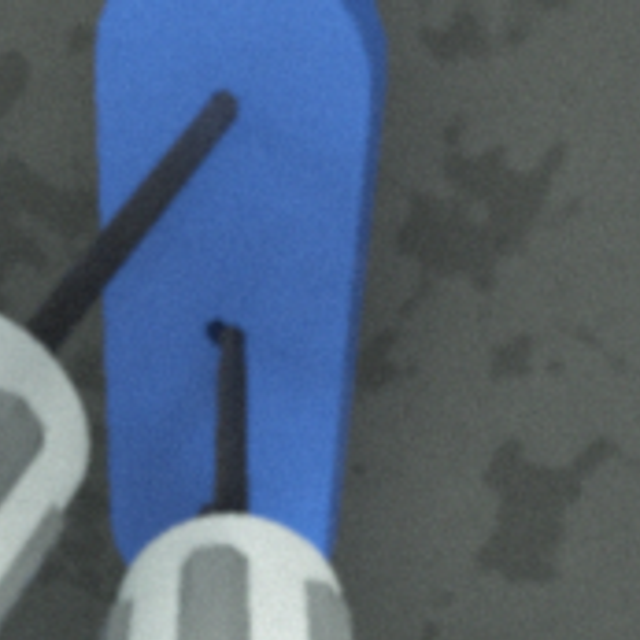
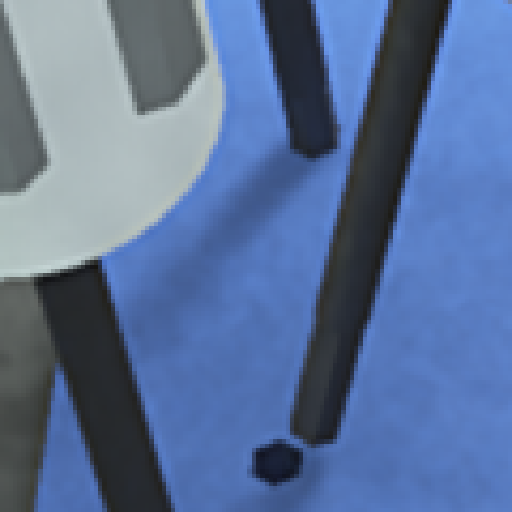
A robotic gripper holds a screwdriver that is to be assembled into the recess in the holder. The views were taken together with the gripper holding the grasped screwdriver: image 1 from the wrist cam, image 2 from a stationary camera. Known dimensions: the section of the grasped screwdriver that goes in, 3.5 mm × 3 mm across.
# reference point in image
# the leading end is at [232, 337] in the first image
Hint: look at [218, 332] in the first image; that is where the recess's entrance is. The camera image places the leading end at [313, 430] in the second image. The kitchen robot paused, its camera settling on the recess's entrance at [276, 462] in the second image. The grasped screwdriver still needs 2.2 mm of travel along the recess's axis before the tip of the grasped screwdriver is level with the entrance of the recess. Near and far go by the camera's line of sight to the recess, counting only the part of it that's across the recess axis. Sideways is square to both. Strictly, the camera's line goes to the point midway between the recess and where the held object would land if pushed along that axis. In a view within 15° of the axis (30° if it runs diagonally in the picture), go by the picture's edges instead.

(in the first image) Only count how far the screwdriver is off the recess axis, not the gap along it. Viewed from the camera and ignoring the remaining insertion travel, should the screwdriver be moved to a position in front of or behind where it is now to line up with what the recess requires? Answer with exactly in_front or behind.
behind
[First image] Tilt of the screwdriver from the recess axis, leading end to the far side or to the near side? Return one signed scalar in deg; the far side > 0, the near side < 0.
17
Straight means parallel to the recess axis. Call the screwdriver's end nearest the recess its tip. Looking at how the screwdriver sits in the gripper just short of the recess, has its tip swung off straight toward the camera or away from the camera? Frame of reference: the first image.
Its tip has swung 17° away from the camera.
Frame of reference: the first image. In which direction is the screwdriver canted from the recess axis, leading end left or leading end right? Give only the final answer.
left
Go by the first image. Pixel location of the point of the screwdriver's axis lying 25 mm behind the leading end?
[231, 418]
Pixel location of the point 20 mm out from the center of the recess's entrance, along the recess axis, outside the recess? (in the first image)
[163, 417]
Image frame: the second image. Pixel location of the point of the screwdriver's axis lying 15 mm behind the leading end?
[357, 254]
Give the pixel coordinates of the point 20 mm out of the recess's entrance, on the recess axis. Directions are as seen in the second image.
[227, 264]
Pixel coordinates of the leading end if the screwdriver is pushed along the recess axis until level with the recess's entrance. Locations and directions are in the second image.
[317, 450]
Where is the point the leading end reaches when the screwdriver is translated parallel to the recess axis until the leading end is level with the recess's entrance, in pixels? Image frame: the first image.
[238, 329]
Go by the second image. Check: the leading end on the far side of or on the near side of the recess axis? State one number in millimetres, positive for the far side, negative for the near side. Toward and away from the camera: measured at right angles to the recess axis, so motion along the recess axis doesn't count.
0
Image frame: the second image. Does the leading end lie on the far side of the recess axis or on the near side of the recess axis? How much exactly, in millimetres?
0 mm
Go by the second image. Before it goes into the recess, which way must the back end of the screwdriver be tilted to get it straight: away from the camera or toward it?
The back end must be tilted 5° toward the camera.
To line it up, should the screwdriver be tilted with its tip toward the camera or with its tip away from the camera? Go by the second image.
Tilt it 5° with its tip away from the camera.
